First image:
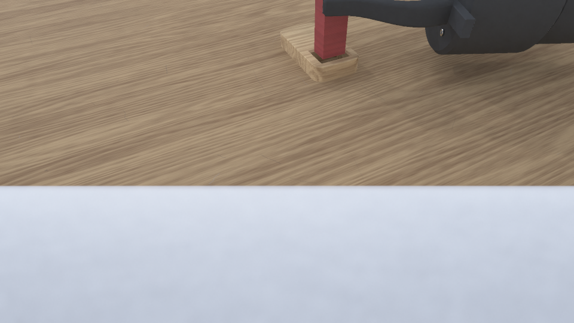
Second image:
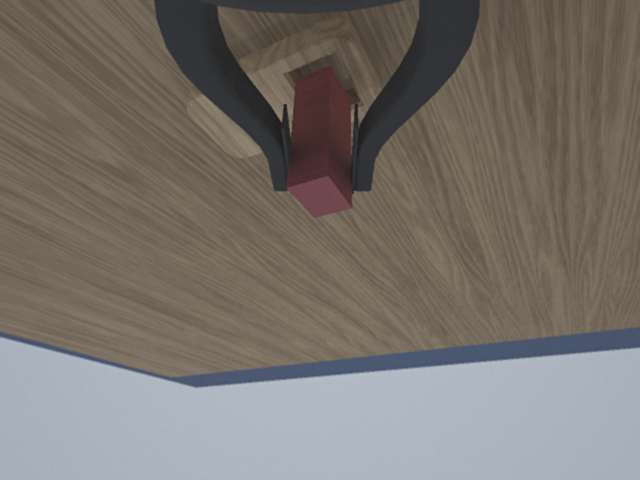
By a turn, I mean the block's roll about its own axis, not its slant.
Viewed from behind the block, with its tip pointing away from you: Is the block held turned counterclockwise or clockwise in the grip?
Counterclockwise
